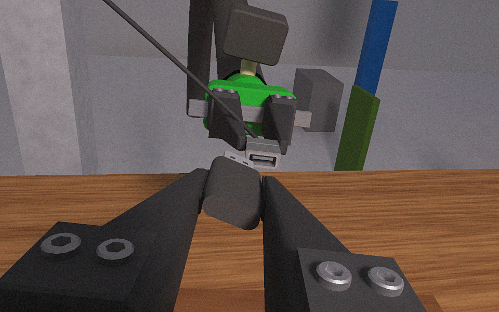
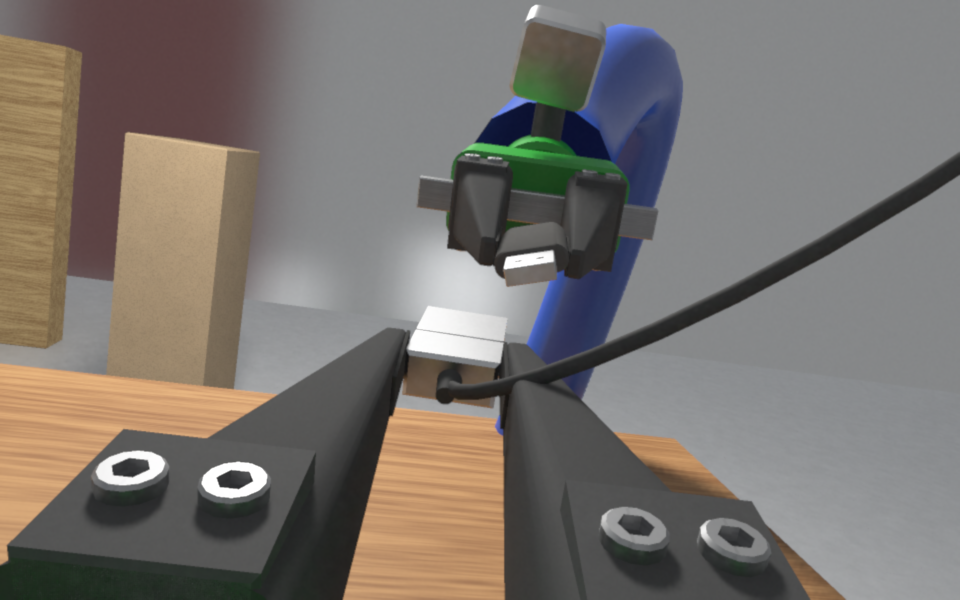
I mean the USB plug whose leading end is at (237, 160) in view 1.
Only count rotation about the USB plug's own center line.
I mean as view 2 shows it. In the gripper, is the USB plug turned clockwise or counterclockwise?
counterclockwise
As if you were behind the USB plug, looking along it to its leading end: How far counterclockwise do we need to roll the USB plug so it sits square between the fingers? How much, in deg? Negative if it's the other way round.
+17
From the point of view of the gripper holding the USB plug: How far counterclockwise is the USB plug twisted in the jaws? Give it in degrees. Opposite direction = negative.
-17
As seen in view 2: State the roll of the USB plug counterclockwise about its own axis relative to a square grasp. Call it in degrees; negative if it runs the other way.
+17
